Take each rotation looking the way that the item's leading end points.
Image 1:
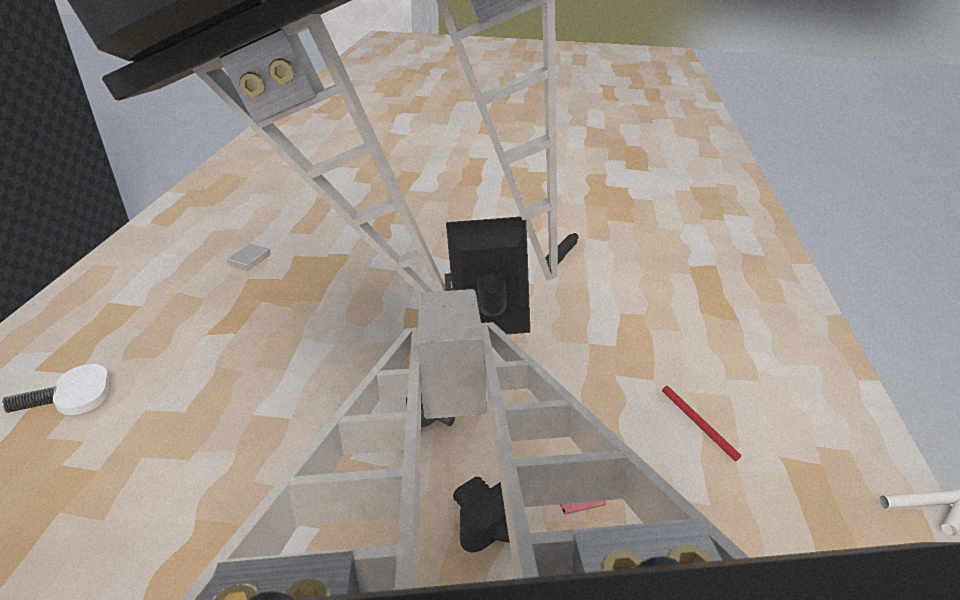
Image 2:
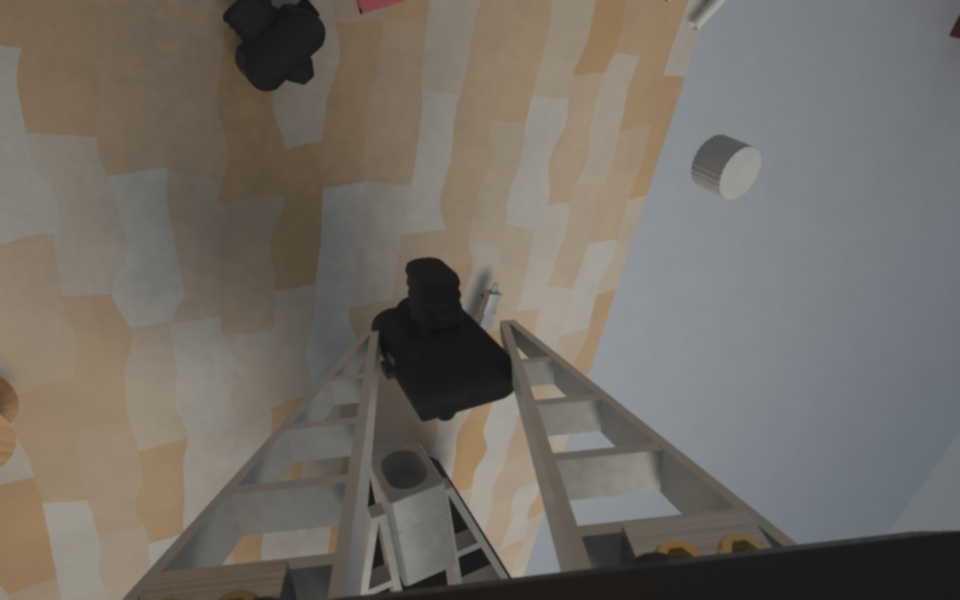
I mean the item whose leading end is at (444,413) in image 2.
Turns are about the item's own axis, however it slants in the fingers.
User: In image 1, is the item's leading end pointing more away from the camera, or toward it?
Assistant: toward
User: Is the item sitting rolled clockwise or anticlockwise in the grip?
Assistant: anticlockwise
